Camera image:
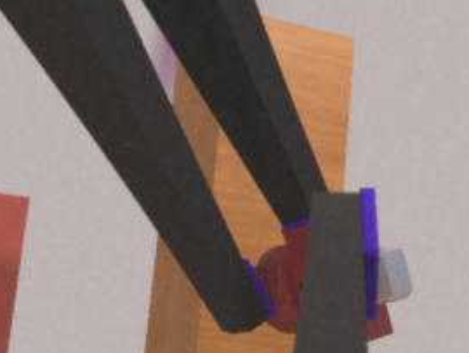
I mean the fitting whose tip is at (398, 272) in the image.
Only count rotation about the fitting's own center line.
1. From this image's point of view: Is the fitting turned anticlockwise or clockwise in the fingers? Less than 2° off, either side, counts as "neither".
clockwise
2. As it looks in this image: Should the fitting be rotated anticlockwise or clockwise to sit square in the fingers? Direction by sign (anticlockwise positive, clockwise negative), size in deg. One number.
16
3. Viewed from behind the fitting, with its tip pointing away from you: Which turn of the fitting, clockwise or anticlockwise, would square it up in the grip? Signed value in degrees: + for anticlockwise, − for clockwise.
-16
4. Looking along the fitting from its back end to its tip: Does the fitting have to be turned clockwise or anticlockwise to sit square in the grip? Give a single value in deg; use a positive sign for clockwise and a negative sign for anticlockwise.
16
